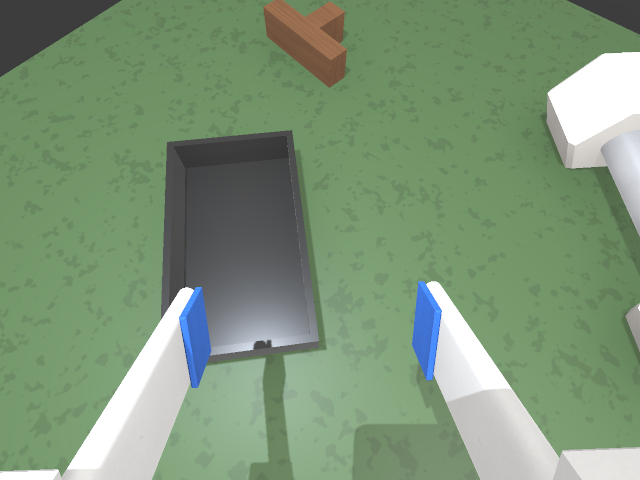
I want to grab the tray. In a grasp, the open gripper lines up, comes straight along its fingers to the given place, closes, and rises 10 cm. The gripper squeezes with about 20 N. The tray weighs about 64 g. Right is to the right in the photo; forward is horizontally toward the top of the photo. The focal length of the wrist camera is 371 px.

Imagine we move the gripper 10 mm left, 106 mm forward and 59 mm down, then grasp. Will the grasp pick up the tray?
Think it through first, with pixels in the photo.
Open fingertips: (239, 152) and (353, 150)
Their height above the table: 44 mm
Way in: clear.
Between the pads: nothing. They close 13 mm to the side of it.
Answer: No.

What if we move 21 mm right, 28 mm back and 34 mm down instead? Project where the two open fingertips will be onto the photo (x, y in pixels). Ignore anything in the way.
(279, 413) and (455, 407)

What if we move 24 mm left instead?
(131, 319) and (340, 313)

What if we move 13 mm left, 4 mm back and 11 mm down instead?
(175, 338) and (369, 332)

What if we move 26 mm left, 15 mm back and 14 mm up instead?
(87, 365) and (336, 357)

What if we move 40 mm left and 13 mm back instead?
(64, 364) and (284, 357)

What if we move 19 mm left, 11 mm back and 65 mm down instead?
(200, 371) and (341, 367)

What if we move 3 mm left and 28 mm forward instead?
(207, 237) and (397, 233)

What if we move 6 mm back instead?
(205, 338) and (416, 332)
